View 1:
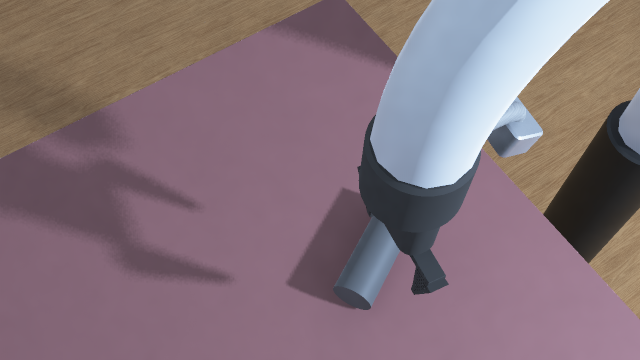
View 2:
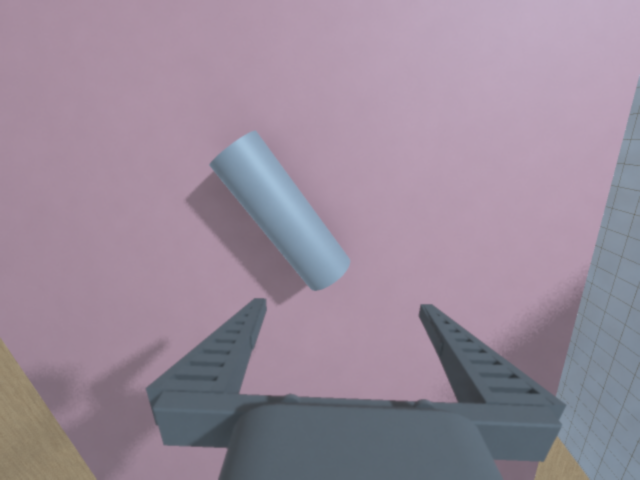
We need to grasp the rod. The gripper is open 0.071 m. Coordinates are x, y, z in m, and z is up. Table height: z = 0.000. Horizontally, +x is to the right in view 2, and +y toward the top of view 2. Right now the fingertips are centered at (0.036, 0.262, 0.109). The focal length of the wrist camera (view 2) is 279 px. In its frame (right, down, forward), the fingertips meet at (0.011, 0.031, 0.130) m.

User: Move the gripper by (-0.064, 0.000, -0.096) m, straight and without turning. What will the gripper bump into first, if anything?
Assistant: The rod

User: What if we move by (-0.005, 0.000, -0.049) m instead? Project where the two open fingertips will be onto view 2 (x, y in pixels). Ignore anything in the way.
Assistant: (273, 258) and (386, 262)

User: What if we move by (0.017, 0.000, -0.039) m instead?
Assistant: (308, 266) and (427, 270)

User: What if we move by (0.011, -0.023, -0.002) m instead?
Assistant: (291, 340) and (433, 345)

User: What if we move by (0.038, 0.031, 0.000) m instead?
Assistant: (351, 243) and (520, 249)

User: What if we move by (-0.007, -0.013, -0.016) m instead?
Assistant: (261, 306) and (393, 311)

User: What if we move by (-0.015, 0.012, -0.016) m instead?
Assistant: (240, 266) and (381, 271)

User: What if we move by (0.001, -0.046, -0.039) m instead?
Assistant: (285, 328) and (393, 332)

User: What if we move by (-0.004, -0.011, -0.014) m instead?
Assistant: (266, 306) and (401, 311)
